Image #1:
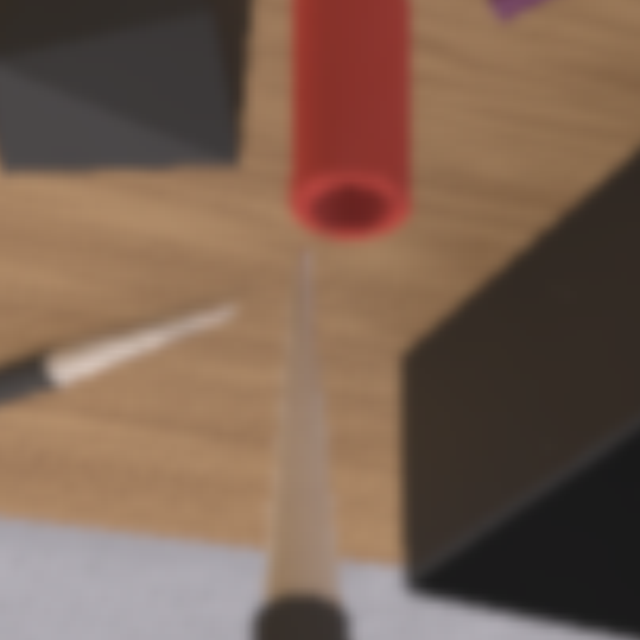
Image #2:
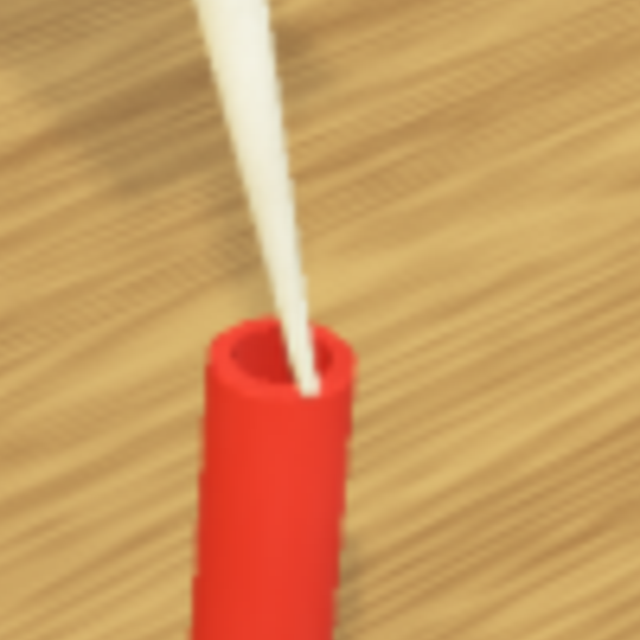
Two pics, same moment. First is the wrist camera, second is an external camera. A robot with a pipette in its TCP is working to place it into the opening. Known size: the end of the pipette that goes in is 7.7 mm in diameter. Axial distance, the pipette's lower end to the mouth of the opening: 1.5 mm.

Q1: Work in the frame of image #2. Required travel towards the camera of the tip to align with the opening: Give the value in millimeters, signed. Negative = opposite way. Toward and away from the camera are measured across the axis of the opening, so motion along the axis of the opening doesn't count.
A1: -7.4

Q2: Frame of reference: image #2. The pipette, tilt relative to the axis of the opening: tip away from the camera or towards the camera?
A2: towards

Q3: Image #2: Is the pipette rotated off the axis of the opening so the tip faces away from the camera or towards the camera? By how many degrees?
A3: towards, 9°

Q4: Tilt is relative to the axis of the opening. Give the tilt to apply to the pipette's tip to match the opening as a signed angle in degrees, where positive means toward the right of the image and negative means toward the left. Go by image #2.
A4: -14°

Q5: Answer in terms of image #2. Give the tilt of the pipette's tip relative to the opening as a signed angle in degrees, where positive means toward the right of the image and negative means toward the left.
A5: +14°
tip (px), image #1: [301, 250]
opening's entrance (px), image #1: [351, 209]
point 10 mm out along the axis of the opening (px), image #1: [351, 289]
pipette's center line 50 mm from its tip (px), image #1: [301, 606]
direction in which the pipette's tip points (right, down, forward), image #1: [0.00, -0.79, 0.62]
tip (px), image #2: [308, 390]
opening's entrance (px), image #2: [282, 355]
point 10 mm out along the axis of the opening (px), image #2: [289, 260]
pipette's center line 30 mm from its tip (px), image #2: [244, 71]
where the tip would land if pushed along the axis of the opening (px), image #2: [307, 405]
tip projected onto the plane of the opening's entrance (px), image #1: [301, 238]
